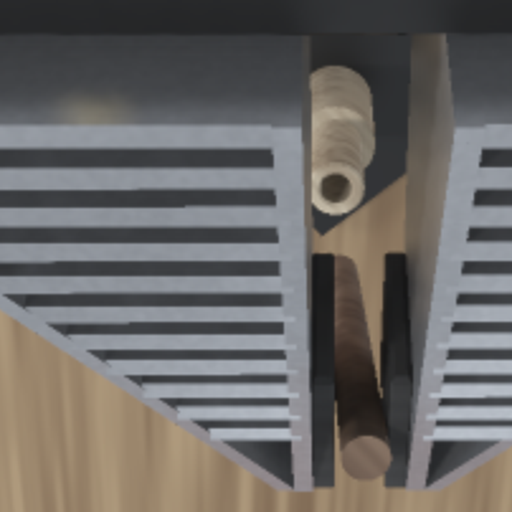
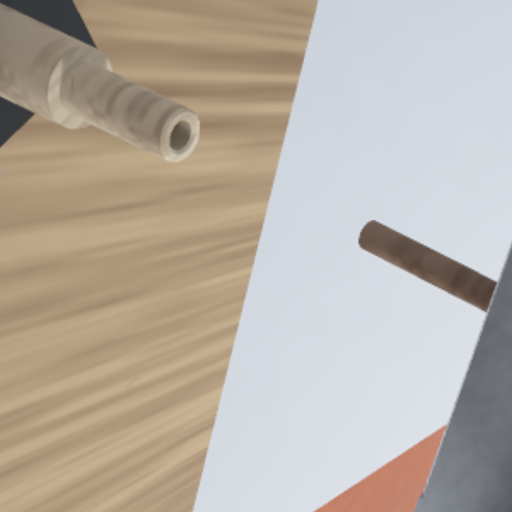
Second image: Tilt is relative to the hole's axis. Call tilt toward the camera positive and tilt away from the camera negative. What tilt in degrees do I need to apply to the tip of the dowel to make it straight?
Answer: +9°
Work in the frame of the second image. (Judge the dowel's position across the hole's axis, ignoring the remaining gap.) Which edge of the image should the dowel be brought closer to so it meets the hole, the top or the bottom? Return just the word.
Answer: top
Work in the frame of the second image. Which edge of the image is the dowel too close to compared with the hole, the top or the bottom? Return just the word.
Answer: bottom
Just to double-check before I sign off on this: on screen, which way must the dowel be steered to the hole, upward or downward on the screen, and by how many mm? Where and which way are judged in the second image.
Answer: Upward, 1.2 mm
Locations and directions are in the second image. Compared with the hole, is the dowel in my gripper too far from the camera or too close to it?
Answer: It's too close to the camera.
